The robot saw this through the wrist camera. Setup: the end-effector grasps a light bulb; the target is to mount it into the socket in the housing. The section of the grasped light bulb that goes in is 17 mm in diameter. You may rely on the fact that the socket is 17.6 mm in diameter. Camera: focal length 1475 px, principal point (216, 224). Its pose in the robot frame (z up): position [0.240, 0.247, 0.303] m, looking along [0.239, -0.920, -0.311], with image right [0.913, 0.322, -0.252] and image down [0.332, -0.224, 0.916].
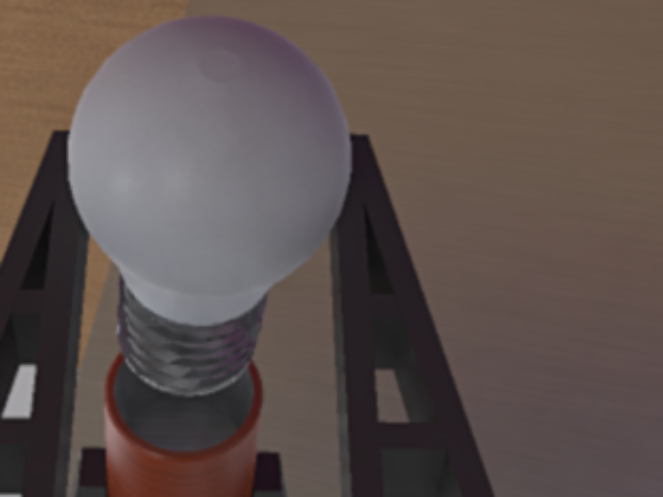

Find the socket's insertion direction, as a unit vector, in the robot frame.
[0.35, -0.88, 0.32]

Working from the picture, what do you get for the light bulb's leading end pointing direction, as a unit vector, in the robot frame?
[0.31, -0.91, 0.28]

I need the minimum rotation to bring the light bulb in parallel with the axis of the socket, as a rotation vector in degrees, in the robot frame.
[-2, 0, 3]

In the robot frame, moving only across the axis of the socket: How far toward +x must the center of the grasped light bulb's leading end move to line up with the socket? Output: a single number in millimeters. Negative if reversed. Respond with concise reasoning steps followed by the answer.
Move to the right ≈ -0.1 mm, along [0.93, 0.30, -0.22]
Move further from the camera ≈ 0.6 mm, along [-0.09, -0.38, -0.92]
x: -0.1 × 0.93 + 0.6 × -0.09 = -0.1 mm
So: -0.1

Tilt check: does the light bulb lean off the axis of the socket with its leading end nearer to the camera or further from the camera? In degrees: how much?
Further, 3 degrees

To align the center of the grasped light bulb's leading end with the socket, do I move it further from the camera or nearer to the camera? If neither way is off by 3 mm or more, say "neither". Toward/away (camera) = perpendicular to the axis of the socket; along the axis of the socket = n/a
neither

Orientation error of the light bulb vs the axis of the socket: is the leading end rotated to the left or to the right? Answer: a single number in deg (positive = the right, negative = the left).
-2

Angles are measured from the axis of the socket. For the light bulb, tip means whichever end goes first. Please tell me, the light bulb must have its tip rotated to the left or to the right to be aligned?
To the right.
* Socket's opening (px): (183, 389)
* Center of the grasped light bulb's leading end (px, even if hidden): (187, 336)
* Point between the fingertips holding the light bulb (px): (210, 159)
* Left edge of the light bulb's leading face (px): (122, 331)
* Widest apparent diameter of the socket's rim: 139 px
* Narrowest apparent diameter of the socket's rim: 119 px
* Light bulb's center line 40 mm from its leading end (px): (213, 126)
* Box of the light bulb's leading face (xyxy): [122, 281, 251, 393]
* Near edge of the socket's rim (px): (181, 451)
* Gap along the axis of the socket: 13.2 mm
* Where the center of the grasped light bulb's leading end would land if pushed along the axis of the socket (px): (184, 393)
